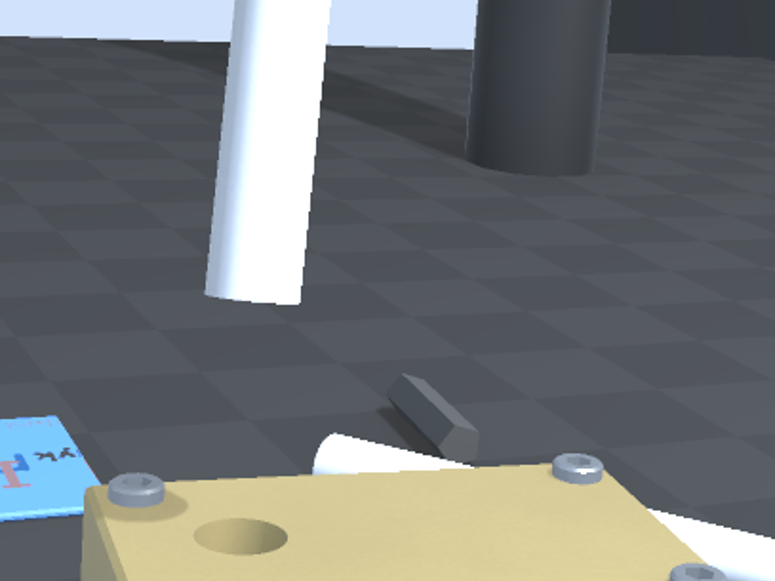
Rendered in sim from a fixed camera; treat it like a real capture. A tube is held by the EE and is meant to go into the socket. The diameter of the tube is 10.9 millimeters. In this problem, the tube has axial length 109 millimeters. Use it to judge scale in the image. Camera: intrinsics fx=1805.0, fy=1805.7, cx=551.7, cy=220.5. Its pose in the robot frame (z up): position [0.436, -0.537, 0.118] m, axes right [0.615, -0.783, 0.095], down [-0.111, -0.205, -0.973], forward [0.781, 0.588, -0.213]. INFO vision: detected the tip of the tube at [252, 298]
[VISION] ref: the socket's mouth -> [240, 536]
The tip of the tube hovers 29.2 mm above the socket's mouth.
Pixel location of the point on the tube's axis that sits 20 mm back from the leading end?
[270, 126]
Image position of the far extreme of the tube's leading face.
[252, 295]
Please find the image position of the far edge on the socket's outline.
[241, 518]
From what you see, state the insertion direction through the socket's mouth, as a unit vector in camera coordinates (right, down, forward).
[-0.09, 0.97, 0.21]
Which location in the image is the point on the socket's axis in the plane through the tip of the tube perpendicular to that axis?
[255, 299]
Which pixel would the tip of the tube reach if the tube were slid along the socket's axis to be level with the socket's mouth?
[237, 534]
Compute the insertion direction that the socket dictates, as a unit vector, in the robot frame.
[0.00, 0.00, -1.00]
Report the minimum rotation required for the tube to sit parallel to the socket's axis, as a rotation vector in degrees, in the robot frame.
[7, -10, 0]
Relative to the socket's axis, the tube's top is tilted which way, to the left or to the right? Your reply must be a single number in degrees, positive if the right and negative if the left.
2
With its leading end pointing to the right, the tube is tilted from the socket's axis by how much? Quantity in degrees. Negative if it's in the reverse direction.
-2
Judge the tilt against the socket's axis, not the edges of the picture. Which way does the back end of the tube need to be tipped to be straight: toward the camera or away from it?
The back end needs to be tipped toward the camera.
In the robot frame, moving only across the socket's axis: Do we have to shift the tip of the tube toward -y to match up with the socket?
yes
